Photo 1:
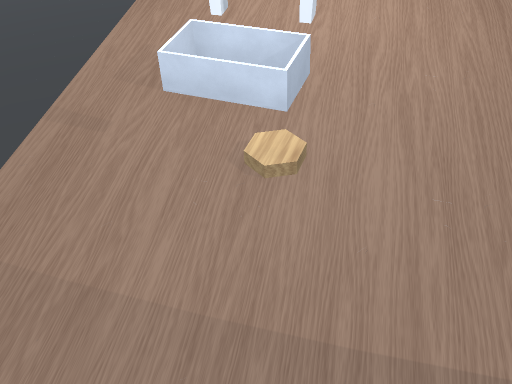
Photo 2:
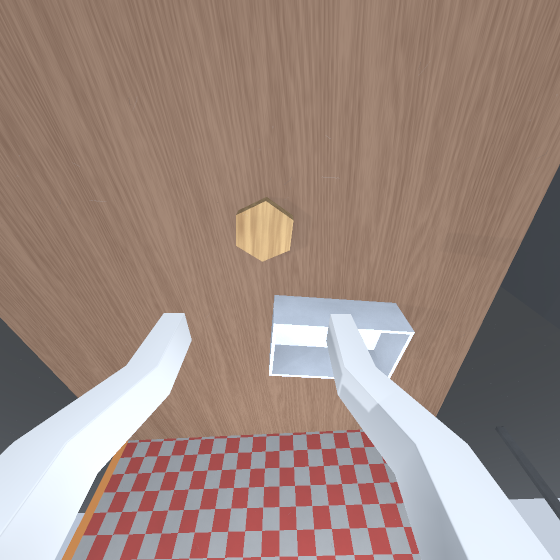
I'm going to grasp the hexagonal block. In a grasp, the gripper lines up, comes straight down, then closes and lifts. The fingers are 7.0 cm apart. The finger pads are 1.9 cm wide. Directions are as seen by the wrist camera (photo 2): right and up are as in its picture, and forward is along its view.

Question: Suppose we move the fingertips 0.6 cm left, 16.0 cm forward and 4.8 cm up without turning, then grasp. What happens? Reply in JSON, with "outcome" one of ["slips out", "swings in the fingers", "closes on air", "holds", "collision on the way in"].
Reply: {"outcome": "slips out"}

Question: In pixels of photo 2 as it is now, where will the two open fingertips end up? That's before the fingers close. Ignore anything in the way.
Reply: (236, 259) and (295, 259)

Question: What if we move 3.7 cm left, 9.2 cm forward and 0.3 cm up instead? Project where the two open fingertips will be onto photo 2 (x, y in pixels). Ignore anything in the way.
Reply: (186, 303) and (265, 304)

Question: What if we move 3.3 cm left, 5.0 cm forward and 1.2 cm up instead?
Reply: (169, 296) and (268, 297)

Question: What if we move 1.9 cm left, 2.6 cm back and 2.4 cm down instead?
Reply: (114, 401) and (293, 402)

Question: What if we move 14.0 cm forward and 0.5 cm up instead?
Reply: (237, 297) and (302, 297)
